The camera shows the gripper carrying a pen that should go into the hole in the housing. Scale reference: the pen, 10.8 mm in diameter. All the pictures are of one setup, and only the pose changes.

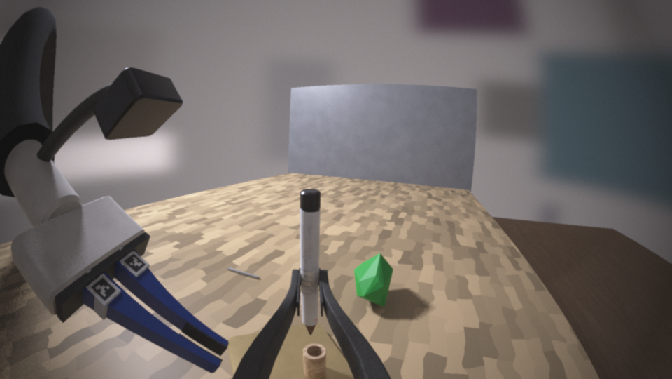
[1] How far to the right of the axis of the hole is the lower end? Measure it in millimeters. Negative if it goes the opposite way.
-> -3

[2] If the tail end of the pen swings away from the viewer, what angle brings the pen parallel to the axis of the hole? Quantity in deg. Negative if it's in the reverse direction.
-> 2.6

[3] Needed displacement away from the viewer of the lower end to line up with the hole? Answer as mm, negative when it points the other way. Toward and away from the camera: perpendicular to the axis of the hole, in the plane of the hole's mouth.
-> 1

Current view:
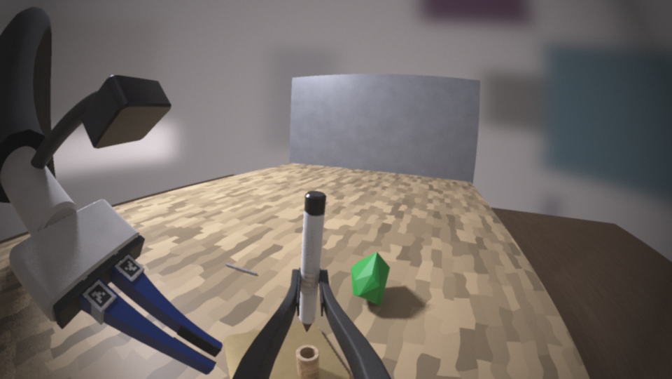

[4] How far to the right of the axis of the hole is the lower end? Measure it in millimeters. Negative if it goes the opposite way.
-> 0

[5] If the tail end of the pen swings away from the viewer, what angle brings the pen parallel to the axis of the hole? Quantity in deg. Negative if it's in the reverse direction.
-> 4.2

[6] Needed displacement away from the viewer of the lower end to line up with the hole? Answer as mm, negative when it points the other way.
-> -3

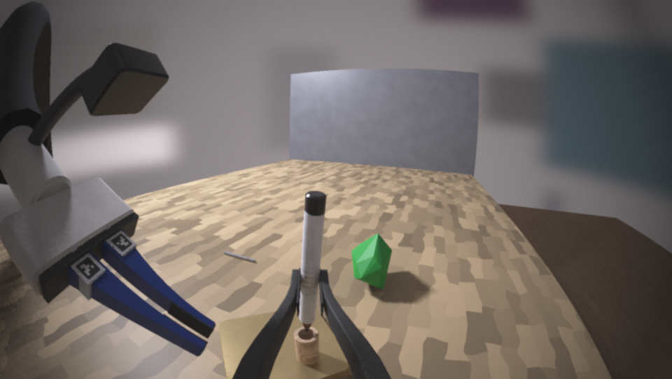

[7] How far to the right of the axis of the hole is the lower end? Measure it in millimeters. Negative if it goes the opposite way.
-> 0

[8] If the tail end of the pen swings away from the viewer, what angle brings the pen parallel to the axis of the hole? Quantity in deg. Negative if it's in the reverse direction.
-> 4.1

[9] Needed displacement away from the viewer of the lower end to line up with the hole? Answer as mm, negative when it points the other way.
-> -2

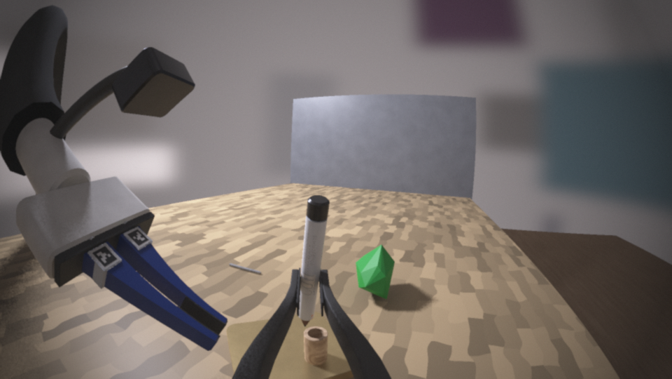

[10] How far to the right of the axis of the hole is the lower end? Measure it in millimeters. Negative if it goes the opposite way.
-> -8

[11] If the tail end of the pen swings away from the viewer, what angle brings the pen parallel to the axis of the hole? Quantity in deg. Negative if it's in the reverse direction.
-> 16.2

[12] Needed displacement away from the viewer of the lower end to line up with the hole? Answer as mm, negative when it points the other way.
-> -4

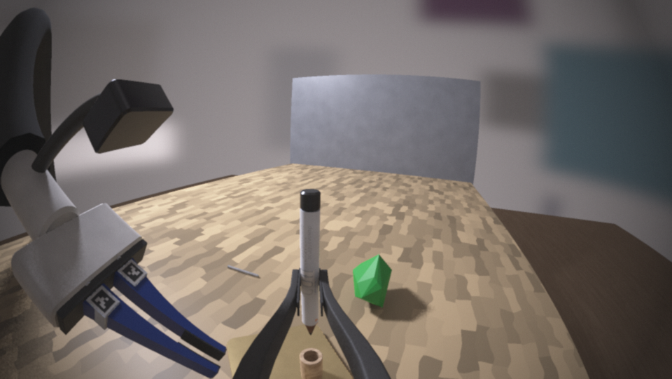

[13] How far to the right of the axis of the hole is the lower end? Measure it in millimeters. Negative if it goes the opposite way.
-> 0

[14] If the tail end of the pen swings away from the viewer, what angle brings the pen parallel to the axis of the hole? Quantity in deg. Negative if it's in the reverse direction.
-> 0.0

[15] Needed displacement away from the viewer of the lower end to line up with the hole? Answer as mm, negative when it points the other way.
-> 0
